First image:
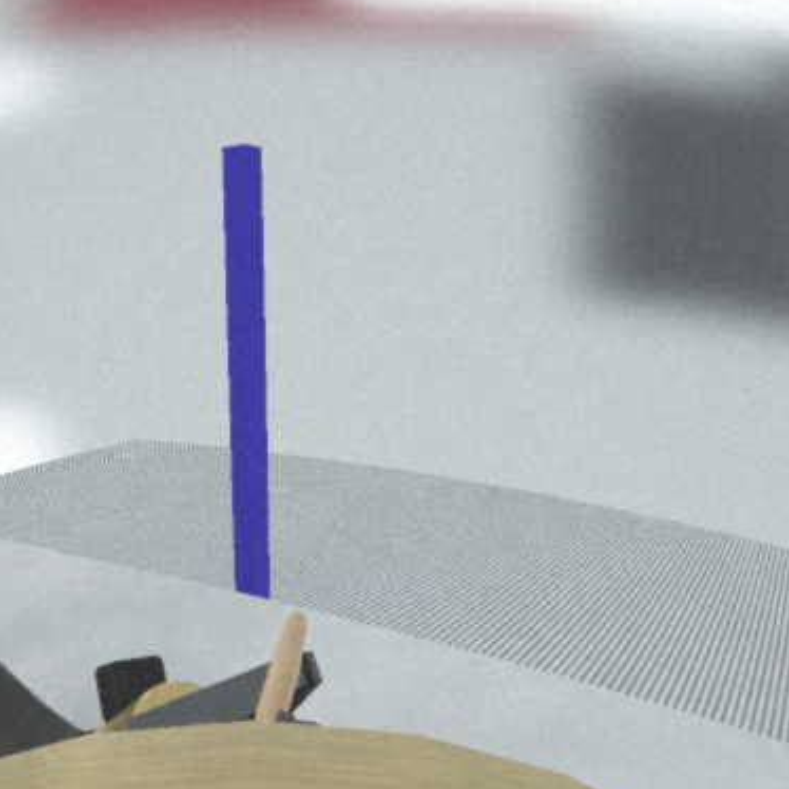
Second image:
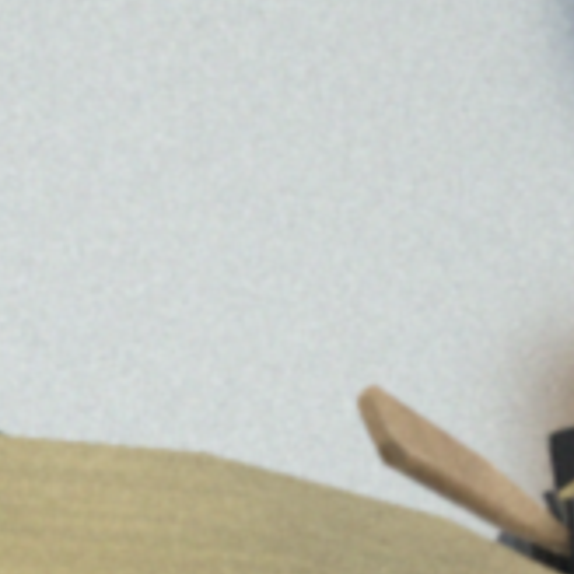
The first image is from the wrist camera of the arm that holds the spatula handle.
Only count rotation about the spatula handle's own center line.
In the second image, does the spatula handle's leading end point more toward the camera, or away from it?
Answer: Toward
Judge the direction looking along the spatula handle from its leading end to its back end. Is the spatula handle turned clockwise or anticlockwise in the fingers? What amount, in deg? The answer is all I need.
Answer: Anticlockwise, 20°
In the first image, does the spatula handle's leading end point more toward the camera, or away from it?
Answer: Away
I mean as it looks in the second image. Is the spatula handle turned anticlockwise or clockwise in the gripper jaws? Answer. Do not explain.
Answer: Anticlockwise
